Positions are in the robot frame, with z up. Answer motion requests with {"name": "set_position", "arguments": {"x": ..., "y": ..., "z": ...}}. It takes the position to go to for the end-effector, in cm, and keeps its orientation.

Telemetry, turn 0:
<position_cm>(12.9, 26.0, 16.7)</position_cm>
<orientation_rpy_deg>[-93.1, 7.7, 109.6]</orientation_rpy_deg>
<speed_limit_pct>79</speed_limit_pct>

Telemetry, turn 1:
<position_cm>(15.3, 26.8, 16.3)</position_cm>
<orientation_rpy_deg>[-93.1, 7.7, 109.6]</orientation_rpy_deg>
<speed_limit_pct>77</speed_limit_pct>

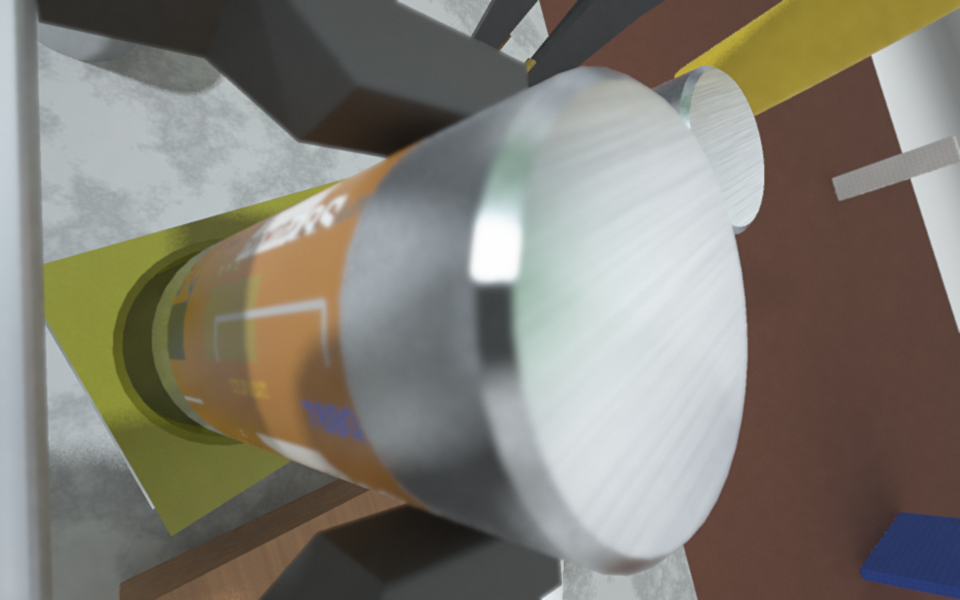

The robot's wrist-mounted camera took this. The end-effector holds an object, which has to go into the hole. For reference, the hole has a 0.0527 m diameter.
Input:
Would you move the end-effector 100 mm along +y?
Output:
{"name": "set_position", "arguments": {"x": 15.3, "y": 36.8, "z": 16.3}}
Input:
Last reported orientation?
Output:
[-93.1, 7.7, 109.6]
